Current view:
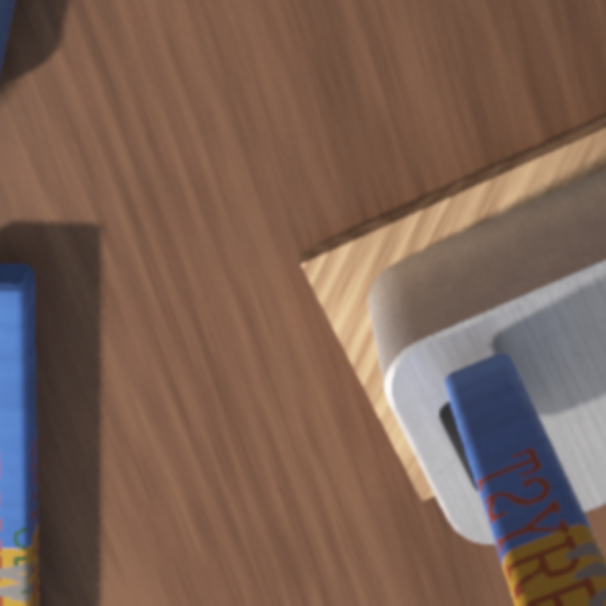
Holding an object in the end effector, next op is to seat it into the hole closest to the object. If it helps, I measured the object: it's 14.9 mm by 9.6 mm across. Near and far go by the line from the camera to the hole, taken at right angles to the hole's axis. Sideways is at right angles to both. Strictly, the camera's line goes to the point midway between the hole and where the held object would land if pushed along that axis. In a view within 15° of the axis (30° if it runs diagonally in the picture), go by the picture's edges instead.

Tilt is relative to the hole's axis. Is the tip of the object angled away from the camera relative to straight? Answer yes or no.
yes

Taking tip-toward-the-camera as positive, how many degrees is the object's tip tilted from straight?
-5.5 degrees

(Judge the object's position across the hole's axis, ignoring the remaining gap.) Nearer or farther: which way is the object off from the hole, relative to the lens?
Nearer
